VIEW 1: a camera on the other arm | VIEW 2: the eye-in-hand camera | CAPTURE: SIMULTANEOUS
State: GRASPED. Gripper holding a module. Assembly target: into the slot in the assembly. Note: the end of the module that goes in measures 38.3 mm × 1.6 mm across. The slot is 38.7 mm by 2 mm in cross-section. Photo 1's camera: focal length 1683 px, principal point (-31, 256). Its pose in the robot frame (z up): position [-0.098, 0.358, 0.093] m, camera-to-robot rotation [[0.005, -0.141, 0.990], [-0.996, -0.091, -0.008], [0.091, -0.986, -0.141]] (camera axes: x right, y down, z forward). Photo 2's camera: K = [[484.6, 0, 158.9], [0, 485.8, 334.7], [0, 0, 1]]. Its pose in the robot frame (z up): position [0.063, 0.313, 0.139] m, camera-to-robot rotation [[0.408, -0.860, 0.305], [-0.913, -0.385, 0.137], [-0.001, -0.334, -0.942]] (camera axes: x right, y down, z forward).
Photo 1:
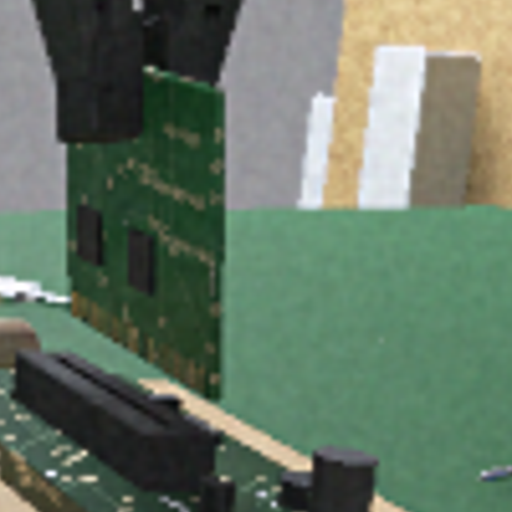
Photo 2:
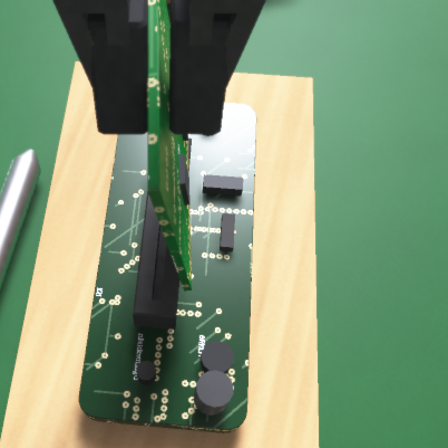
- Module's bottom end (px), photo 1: (139, 354)
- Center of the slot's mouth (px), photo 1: (107, 388)
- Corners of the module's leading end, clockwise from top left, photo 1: (68, 314), (78, 312), (221, 400), (210, 403)
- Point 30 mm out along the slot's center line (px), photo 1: (131, 160)
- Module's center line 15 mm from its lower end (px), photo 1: (139, 245)
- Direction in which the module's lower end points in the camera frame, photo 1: [0.03, 0.96, 0.29]
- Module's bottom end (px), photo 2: (186, 205)
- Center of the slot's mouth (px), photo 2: (164, 219)
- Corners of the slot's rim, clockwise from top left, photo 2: (167, 147), (175, 148), (160, 300), (151, 299)
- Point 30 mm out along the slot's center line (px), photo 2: (166, 115)
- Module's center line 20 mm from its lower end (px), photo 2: (172, 146)
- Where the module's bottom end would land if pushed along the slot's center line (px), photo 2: (185, 217)
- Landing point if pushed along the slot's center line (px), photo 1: (136, 387)
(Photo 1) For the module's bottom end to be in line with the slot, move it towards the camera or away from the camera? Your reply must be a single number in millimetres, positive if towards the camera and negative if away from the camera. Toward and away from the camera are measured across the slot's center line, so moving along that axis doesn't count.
+2.8
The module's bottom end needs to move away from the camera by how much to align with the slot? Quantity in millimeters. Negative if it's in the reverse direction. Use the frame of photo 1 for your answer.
-2.8
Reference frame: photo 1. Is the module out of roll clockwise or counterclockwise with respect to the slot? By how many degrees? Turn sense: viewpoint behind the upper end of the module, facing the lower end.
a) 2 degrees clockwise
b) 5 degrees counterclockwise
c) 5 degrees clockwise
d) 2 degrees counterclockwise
b
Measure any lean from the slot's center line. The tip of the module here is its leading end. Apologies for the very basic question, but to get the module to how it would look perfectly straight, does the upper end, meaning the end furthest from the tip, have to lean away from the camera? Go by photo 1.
Yes
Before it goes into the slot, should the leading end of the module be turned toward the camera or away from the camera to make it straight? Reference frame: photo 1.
toward
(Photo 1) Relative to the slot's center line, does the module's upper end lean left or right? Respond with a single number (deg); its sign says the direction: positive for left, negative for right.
+6
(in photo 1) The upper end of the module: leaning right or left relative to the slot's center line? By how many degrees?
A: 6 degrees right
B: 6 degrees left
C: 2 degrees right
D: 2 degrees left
B
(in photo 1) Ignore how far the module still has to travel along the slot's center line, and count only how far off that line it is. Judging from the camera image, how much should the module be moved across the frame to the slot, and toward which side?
3.6 mm toward the left
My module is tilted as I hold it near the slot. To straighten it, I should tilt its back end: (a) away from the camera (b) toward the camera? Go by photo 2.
a
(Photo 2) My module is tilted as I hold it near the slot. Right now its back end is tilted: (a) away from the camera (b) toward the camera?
b
